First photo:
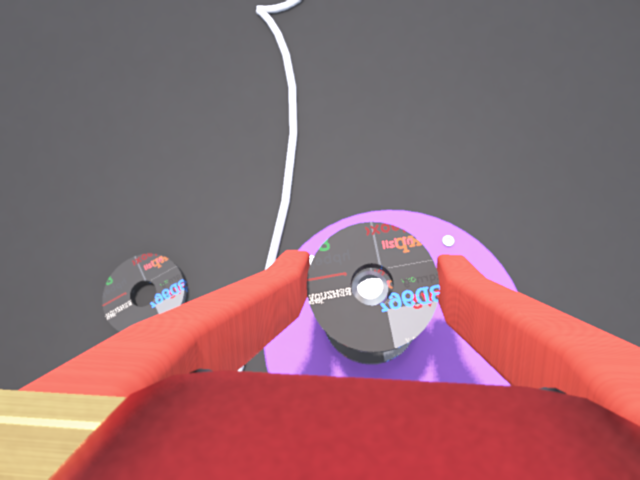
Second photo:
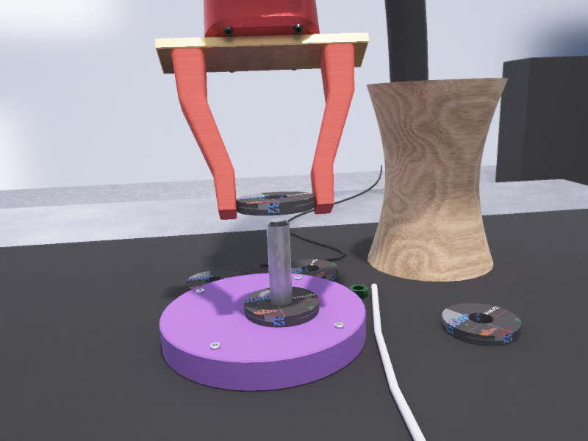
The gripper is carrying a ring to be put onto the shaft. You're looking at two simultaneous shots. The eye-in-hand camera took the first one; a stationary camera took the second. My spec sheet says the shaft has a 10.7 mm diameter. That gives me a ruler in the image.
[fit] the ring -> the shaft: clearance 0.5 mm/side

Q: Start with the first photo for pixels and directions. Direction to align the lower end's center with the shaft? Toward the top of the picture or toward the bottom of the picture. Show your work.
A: Lower end at (371, 287), shaft at (370, 286)
Gap along the axis ≈ 5.2 mm
Pushed straight on, it lands at (371, 292)
Its miss has a component of 6.0 px toward the bottom of the picture
Scale that way ≈ 3.31 px/mm
Offset = 6.0 / 3.31 = 1.8 mm
=> up
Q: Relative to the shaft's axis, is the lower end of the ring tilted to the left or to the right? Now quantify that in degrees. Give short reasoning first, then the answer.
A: Lower end at (371, 287)
10 mm back along its center line: (372, 280)
If it were straight, that would be at (372, 278)
The difference has a component of 0.2 px to the right
At about 3.82 px/mm, that's 0.2 / 3.82 = 0.1 mm
Its top leans asin(0.1 / 10) = 1° that way, so its lower end points to the left
=> 1° left
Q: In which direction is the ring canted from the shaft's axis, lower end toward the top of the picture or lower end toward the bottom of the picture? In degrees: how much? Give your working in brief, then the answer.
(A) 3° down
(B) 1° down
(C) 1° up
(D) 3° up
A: Lower end at (371, 287)
10 mm back along its center line: (372, 280)
If it were straight, that would be at (372, 278)
The difference has a component of 2.0 px toward the bottom of the picture
At about 3.67 px/mm, that's 2.0 / 3.67 = 0.5 mm
Its top leans asin(0.5 / 10) = 3° that way, so its lower end points toward the top of the picture
=> D
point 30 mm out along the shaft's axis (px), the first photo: (370, 254)
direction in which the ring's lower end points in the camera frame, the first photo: [0.09, 0.30, 0.95]
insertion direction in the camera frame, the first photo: [0.10, 0.35, 0.93]
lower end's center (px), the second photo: (275, 208)
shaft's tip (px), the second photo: (277, 220)
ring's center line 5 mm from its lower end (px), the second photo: (275, 197)
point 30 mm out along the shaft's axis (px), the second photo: (274, 155)
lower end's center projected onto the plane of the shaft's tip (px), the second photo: (276, 219)
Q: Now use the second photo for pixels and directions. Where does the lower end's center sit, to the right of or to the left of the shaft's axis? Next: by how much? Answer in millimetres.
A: 0.6 mm left
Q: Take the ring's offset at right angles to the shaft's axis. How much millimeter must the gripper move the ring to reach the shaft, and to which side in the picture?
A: 0.6 mm to the right
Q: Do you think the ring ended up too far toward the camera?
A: No
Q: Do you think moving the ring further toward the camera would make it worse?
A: No
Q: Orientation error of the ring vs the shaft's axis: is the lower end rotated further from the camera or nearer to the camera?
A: nearer
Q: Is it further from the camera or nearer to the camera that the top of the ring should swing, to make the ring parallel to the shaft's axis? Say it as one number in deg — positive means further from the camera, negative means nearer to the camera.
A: -3
